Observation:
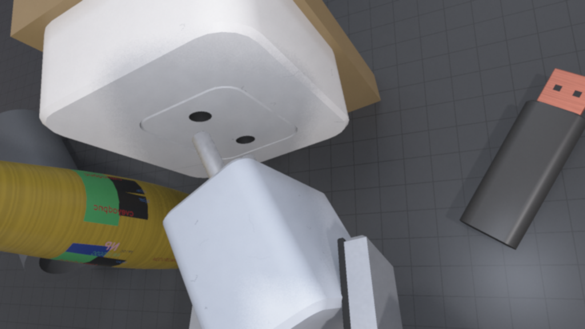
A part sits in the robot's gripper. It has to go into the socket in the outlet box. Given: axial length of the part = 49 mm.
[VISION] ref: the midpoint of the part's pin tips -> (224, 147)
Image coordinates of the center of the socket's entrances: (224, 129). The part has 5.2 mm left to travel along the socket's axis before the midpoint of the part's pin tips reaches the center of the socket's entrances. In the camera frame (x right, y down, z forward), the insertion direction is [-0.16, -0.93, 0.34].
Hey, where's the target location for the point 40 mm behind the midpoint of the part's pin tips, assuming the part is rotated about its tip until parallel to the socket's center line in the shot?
(243, 315)

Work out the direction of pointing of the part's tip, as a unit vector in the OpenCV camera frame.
[-0.45, -0.76, 0.47]

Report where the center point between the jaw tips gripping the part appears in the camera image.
(292, 266)

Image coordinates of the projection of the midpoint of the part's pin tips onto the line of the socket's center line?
(226, 147)

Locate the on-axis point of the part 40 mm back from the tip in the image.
(297, 292)

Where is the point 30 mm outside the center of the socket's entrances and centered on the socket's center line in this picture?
(237, 246)

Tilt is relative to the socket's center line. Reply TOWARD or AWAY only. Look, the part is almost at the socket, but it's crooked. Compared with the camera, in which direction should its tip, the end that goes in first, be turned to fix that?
TOWARD

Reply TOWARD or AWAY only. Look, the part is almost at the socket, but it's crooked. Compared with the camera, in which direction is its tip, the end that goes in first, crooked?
AWAY

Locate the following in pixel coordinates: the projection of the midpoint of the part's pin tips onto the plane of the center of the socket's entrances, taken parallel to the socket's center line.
(222, 129)

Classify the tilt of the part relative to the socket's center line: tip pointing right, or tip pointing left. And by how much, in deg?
Left, 17°

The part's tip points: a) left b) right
a
